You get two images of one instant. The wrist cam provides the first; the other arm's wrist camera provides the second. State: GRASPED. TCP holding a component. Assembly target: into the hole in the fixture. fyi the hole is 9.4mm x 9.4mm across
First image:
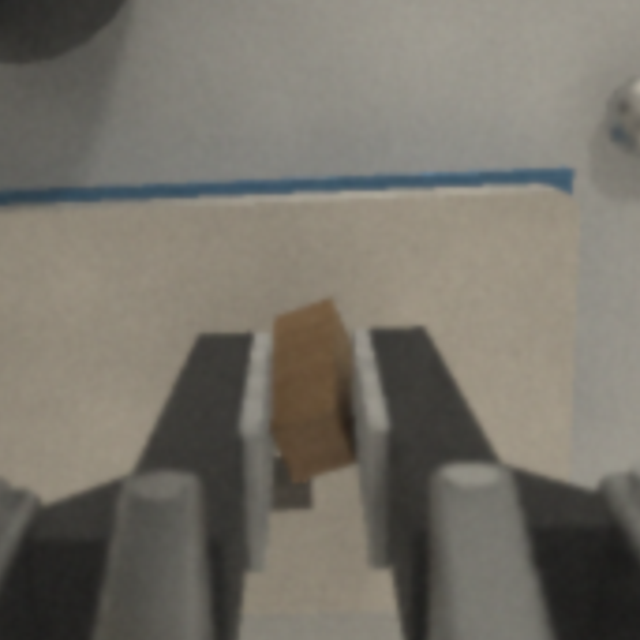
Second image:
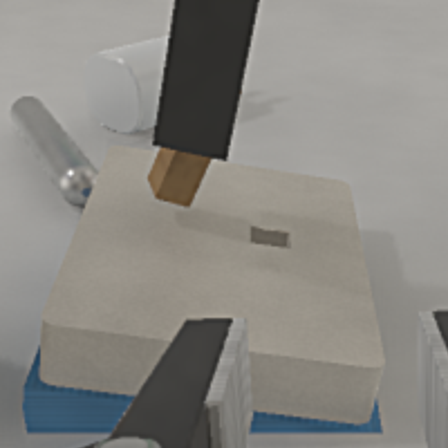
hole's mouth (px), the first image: (281, 483)
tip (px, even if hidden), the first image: (314, 330)
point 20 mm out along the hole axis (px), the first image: (279, 530)
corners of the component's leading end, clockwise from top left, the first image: (279, 317), (329, 299), (348, 344), (299, 360)
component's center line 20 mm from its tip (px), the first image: (314, 401)
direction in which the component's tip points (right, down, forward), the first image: [0.04, -0.54, 0.84]
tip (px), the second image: (167, 194)
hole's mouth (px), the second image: (270, 236)
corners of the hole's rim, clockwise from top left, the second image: (251, 226), (288, 231), (289, 248), (250, 242)
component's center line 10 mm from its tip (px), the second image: (183, 158)
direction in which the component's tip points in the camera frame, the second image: [-0.44, 0.74, 0.51]
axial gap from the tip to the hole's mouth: 4 mm
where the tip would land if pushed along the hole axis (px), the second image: (165, 211)
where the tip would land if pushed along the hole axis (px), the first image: (313, 324)

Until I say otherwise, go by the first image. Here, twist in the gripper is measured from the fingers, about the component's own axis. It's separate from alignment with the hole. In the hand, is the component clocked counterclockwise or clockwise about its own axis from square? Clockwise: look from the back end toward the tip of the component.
counterclockwise

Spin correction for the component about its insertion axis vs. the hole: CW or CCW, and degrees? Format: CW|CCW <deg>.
CW 20

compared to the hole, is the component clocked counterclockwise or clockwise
counterclockwise

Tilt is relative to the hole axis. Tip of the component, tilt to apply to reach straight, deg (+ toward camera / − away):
-16°

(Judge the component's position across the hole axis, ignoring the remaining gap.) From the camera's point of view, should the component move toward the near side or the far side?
Toward the far side.

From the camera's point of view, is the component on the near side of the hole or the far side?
The near side.
